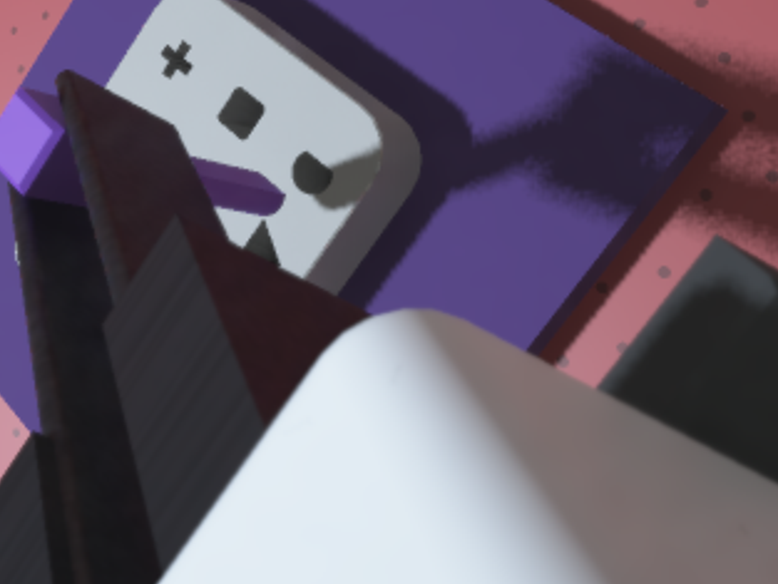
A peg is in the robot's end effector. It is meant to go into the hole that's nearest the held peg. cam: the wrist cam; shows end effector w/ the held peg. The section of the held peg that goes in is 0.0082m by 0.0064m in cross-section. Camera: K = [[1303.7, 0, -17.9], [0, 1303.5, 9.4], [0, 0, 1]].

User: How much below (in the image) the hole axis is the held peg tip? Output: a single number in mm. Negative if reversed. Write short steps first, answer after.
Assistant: Tip at (266, 193), hole at (312, 172)
Gap along the axis ≈ 11.6 mm
Pushed straight in, it lands at (297, 199)
Its miss has a component of 29.3 px toward the bottom of the picture
Scale that way ≈ 5.36 px/mm
Offset = 29.3 / 5.36 = 5.5 mm
Answer: +5.5
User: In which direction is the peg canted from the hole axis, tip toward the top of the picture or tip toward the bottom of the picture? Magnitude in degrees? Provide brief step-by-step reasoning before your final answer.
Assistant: Tip at (266, 193)
50 mm back along its center line: (96, 156)
If it were straight, that would be at (103, 166)
The difference has a component of 8.1 px toward the top of the picture
At about 6.54 px/mm, that's 8.1 / 6.54 = 1.2 mm
Its rear end leans asin(1.2 / 50) = 1° that way, so its tip points toward the bottom of the picture
Answer: 1° down
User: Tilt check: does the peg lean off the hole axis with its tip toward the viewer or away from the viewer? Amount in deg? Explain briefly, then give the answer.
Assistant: Tip at (266, 193)
50 mm back along its center line: (96, 156)
If it were straight, that would be at (103, 166)
The difference has a component of 8.2 px away from the viewer
At about 5.24 px/mm, that's 8.2 / 5.24 = 1.6 mm
Its rear end leans asin(1.6 / 50) = 2° that way, so its tip points toward the viewer
Answer: 2° toward
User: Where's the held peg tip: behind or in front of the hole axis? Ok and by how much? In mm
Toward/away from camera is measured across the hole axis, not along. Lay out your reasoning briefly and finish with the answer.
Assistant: Tip at (266, 193), hole at (312, 172)
Gap along the axis ≈ 11.6 mm
Pushed straight in, it lands at (297, 199)
Its miss has a component of 10.6 px away from the viewer
Scale that way ≈ 4.88 px/mm
Offset = 10.6 / 4.88 = 2.2 mm
Answer: 2.2 mm behind
